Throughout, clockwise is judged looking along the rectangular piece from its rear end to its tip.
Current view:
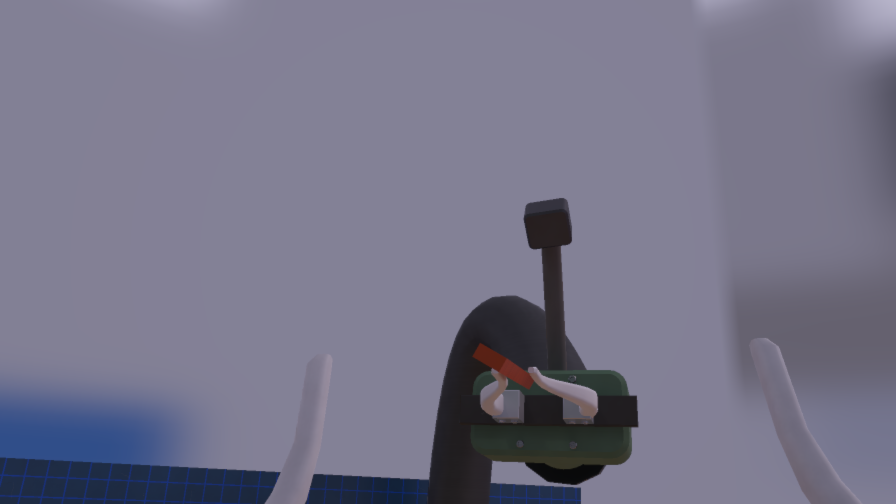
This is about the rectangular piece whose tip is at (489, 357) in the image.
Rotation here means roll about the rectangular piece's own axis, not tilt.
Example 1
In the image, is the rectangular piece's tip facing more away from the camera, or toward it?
Toward
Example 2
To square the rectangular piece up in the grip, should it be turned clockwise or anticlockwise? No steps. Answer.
Clockwise
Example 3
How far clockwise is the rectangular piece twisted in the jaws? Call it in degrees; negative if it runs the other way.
-30
